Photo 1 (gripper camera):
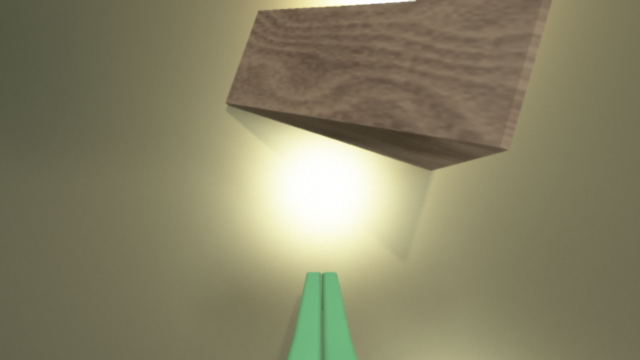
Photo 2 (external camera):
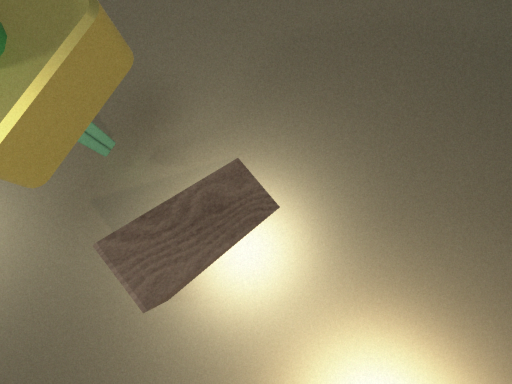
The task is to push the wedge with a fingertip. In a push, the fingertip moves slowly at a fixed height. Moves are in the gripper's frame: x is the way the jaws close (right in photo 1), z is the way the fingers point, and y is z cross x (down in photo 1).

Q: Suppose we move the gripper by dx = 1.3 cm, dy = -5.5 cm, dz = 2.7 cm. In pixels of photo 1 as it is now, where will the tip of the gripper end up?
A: (362, 86)

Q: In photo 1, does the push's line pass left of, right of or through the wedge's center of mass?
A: Left of it

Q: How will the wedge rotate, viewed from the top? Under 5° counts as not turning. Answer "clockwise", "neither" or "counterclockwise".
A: clockwise

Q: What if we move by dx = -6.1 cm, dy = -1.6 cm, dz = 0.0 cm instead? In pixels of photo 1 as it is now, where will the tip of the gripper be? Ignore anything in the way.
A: (111, 235)

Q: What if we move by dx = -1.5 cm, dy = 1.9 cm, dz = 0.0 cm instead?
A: (276, 323)

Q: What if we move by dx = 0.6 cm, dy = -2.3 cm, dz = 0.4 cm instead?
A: (342, 207)
